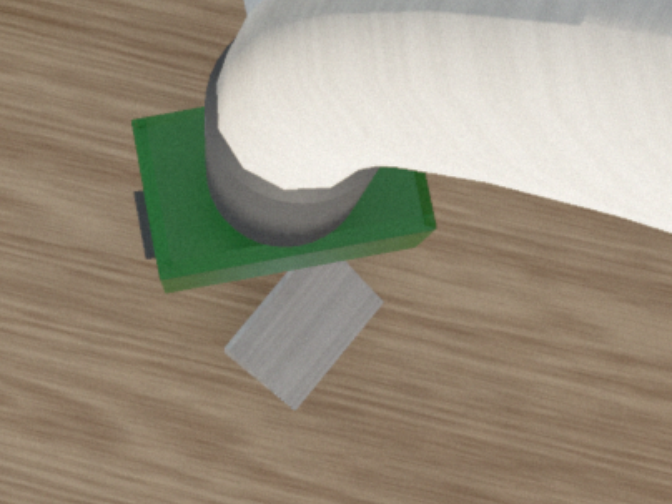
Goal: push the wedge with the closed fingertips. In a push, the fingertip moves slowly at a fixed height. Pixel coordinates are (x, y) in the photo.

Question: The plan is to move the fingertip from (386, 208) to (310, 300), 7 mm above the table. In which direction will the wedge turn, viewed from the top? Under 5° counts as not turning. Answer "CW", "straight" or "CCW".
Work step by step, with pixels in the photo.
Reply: In the photo, it goes mostly down.
The center of mass is at (295, 317).
The push's line passes through the center of mass.
Pushing down, through the center of mass, slides it with almost no turn.
Answer: straight
